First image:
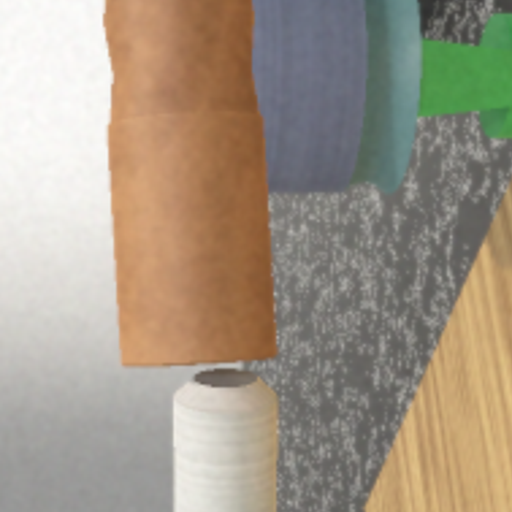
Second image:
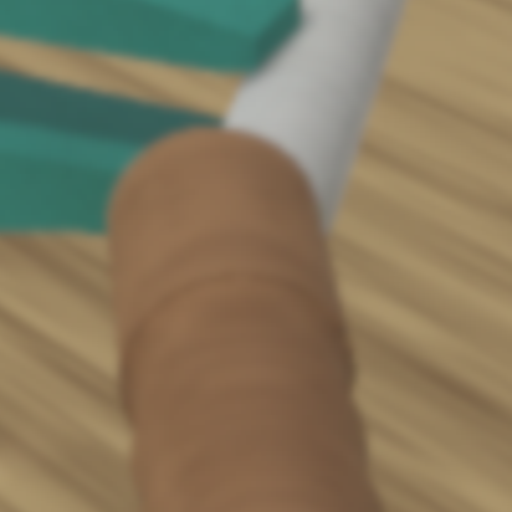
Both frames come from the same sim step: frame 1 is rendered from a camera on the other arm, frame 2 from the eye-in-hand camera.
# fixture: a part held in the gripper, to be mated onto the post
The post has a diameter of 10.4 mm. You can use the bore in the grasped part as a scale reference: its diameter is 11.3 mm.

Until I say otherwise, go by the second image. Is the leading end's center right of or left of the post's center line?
Left
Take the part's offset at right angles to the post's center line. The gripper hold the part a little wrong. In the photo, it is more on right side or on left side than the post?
Left side
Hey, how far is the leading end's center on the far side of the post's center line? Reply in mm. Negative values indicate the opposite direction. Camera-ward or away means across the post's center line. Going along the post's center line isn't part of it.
-1.6
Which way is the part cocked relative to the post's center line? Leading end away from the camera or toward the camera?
Away
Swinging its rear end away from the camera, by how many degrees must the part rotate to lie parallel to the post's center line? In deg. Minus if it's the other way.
8
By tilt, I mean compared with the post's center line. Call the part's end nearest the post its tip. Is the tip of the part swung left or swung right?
It's swung left.
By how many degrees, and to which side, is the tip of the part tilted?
13° to the left
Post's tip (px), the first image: [225, 377]
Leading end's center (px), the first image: [199, 362]
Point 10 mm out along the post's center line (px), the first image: [225, 280]
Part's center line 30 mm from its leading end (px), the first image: [181, 56]
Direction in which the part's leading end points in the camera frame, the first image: [0.06, 1.00, 0.02]
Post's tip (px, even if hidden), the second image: [253, 240]
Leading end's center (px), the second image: [213, 222]
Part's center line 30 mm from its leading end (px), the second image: [245, 427]
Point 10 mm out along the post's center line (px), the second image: [227, 309]
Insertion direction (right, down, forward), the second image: [0.14, -0.49, 0.86]
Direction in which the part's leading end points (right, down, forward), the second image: [-0.12, -0.44, 0.89]
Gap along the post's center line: 2.4 mm
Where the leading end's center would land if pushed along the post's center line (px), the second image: [220, 207]
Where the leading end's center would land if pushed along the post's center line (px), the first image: [199, 385]
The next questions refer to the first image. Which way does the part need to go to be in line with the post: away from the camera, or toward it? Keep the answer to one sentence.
It needs to go away from the camera.
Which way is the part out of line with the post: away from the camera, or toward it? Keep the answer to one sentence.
It is out of line toward the camera.
